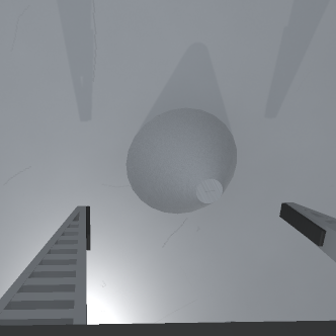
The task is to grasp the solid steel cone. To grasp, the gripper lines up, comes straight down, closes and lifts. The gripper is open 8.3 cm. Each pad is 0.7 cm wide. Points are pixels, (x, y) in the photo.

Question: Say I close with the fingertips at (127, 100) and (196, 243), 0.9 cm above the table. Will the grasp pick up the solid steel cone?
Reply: No.
